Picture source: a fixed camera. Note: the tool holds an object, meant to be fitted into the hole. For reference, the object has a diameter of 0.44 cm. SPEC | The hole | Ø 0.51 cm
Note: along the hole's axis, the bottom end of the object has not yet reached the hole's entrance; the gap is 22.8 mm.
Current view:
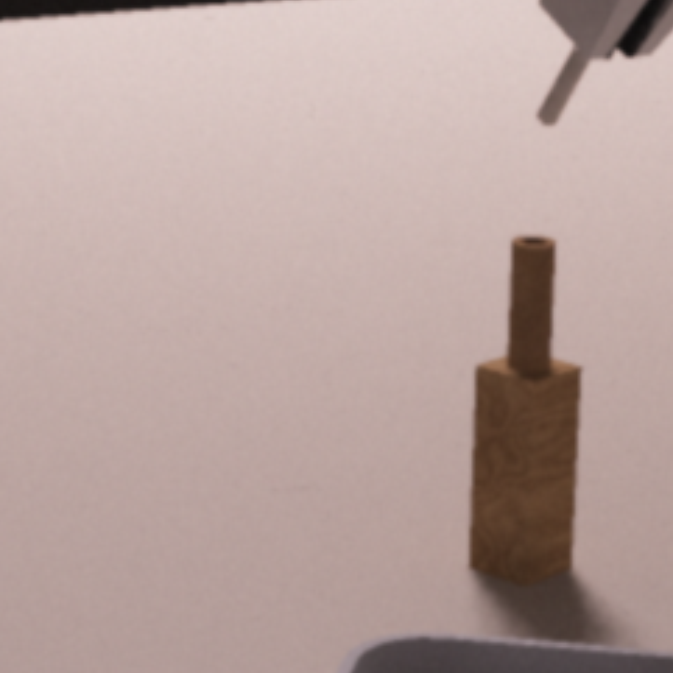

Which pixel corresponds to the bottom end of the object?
(544, 121)

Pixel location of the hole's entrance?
(534, 241)

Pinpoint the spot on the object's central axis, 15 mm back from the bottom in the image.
(577, 62)

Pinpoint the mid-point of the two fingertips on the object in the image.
(592, 32)

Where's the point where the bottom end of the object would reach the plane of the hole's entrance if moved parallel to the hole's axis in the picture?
(540, 232)

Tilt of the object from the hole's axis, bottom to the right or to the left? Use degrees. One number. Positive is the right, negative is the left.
-22.8

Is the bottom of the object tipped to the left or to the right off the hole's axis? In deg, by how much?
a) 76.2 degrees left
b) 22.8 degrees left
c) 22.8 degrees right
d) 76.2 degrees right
b

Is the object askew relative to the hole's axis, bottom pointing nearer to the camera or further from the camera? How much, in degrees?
Can't tell exactly from this view: somewhere between 6.0 degrees further and 37.0 degrees further. A closer look or another angle would help.

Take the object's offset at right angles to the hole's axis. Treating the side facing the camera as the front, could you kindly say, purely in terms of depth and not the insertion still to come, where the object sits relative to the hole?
Behind it

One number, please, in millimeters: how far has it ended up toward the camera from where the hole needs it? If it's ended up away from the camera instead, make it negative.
-7 mm
